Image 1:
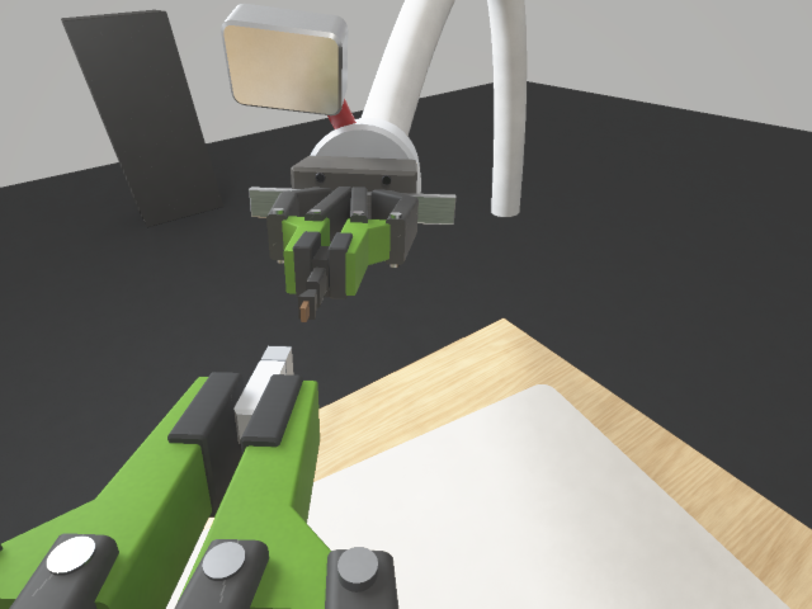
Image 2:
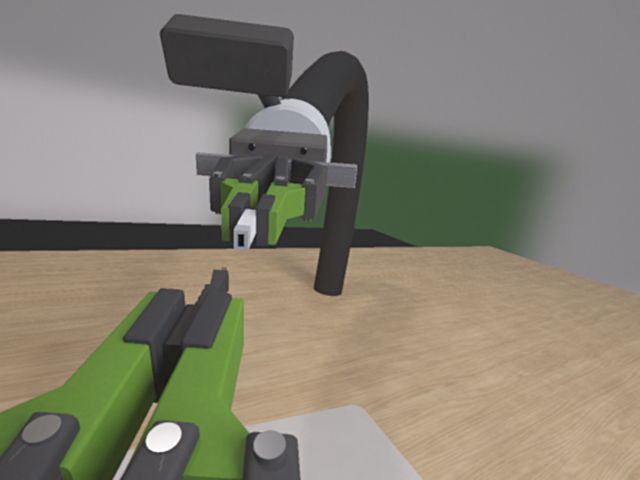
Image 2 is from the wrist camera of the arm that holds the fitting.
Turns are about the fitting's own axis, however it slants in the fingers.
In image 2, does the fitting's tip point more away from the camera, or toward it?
Away
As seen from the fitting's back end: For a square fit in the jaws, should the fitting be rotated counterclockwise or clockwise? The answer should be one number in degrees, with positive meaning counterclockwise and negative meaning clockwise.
0
